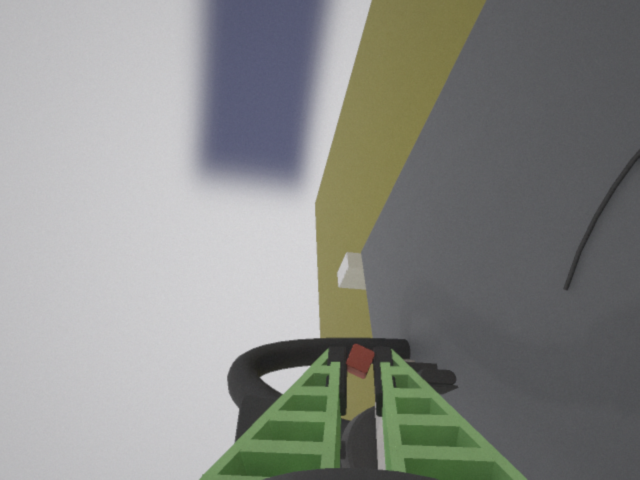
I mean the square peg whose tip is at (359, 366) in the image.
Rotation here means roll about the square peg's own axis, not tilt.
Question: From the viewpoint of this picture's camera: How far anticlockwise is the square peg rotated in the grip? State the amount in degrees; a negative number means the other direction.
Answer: -23
